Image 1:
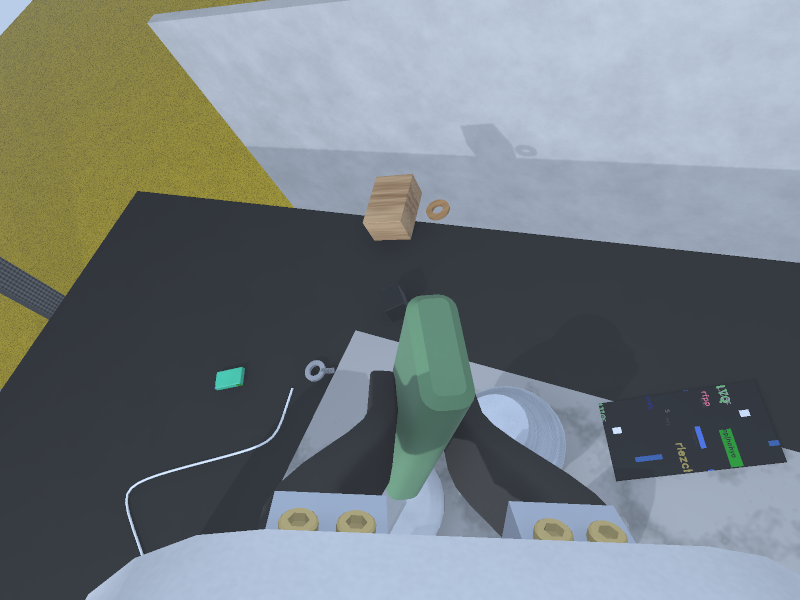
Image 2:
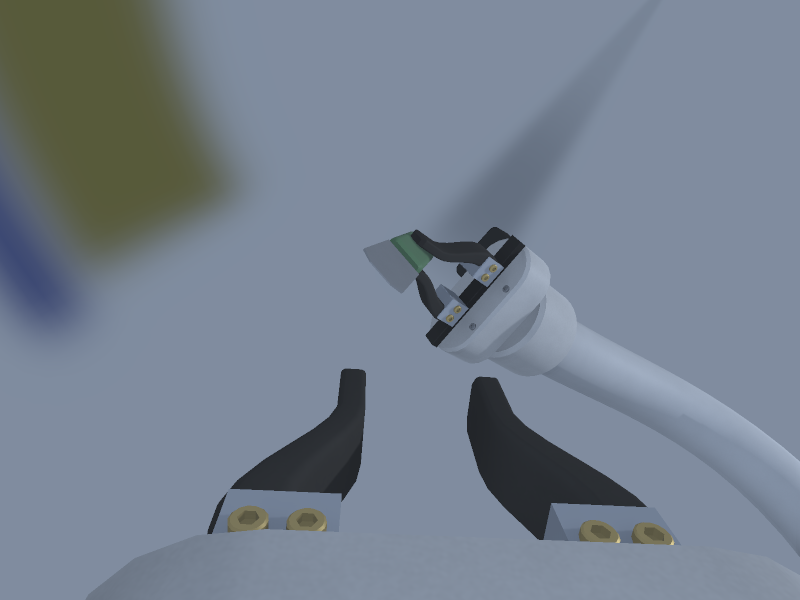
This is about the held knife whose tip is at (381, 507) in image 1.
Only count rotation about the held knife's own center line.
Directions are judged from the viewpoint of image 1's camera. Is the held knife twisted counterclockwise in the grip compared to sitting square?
yes
